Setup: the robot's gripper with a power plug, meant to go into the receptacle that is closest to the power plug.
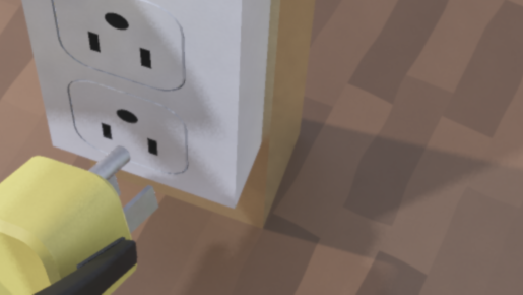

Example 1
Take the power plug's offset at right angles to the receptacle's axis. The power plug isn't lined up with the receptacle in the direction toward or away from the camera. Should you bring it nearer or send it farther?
Farther

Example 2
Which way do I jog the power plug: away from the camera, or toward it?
away

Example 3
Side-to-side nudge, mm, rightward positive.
-5.0 mm

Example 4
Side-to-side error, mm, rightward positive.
5.0 mm

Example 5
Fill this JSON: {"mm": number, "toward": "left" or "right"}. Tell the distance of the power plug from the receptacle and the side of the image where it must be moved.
{"mm": 5.0, "toward": "left"}

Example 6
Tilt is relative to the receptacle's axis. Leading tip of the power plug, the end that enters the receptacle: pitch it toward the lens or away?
Toward the lens

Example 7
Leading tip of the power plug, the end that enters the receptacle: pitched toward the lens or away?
Away

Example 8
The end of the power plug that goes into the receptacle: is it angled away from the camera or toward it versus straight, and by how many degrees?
Away from the camera, 9°

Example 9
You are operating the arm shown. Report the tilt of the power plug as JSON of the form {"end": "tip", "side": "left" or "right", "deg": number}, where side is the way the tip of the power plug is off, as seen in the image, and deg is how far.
{"end": "tip", "side": "right", "deg": 20}

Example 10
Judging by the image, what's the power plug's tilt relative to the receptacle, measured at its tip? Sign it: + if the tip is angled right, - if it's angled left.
20°

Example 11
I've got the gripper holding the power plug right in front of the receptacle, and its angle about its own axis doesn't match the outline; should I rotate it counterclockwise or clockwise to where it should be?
Rotate it 23° clockwise.
